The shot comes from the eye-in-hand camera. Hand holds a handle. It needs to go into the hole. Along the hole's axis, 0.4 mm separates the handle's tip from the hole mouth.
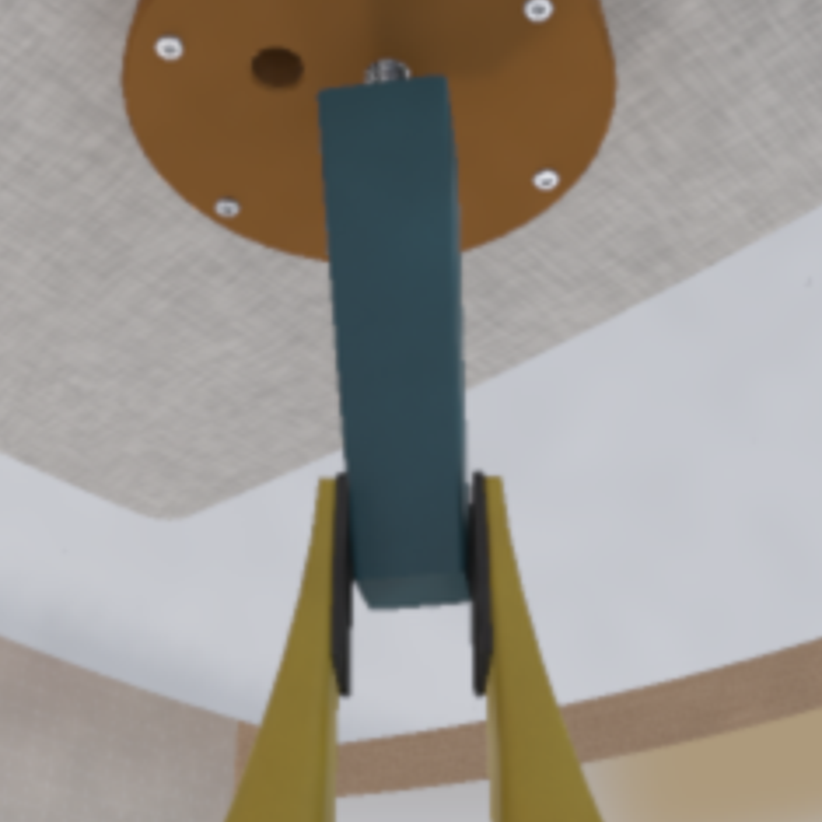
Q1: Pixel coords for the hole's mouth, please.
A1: [277, 70]
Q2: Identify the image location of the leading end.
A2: [386, 74]
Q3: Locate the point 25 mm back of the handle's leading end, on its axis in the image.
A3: [392, 183]
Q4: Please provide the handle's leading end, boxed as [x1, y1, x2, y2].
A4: [364, 58, 408, 90]
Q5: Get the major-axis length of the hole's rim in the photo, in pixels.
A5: 53
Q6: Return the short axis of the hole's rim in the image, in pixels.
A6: 40
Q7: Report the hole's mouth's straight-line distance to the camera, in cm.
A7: 18.2 cm
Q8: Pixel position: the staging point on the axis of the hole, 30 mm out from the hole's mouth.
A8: [261, 197]
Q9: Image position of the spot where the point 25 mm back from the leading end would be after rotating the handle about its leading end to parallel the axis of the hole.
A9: [385, 179]
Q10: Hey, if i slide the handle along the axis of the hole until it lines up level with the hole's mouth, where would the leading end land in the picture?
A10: [386, 73]
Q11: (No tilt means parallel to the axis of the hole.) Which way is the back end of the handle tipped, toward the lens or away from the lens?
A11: Away from the lens
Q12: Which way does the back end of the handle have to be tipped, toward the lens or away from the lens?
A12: Toward the lens
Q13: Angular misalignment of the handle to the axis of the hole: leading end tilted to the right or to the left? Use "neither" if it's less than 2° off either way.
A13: left
